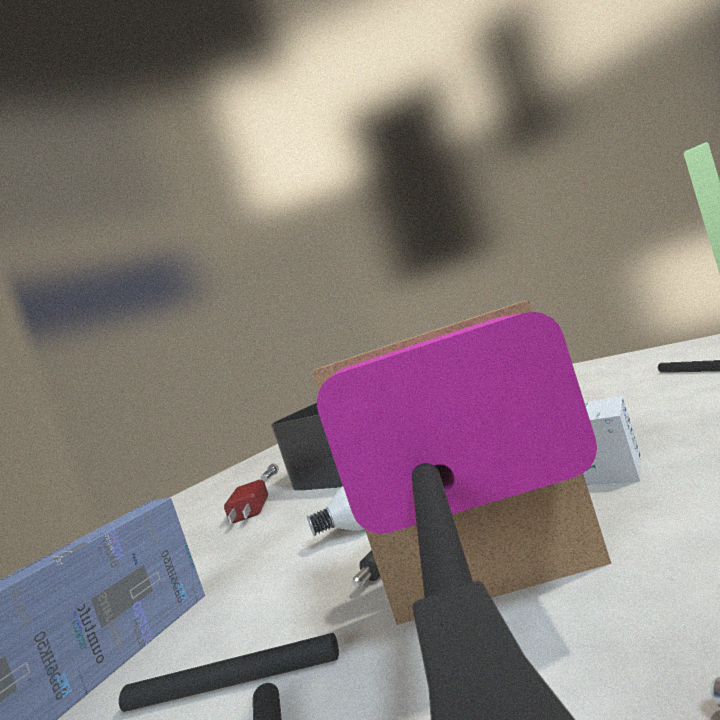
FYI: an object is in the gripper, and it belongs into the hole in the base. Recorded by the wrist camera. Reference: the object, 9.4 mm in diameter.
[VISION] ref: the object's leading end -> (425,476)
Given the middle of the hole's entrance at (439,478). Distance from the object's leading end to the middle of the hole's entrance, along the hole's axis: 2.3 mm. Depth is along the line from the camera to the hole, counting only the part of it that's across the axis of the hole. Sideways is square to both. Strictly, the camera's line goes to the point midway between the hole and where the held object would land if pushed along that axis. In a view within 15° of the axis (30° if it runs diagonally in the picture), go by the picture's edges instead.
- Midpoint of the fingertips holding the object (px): (466,651)
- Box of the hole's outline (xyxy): [425, 464, 454, 493]
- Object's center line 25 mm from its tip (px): (431,507)
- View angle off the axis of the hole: 19°
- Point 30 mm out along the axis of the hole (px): (454,514)
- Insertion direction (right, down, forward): [0.05, -0.05, 1.00]
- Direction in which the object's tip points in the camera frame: [0.08, -0.06, 0.99]
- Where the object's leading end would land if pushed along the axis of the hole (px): (424,474)
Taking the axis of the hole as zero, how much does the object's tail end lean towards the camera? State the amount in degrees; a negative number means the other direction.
0
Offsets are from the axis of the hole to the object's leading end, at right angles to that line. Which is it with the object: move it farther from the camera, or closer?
Move it farther from the camera, 3 mm.
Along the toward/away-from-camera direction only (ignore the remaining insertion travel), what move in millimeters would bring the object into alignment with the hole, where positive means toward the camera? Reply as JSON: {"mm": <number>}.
{"mm": -3}
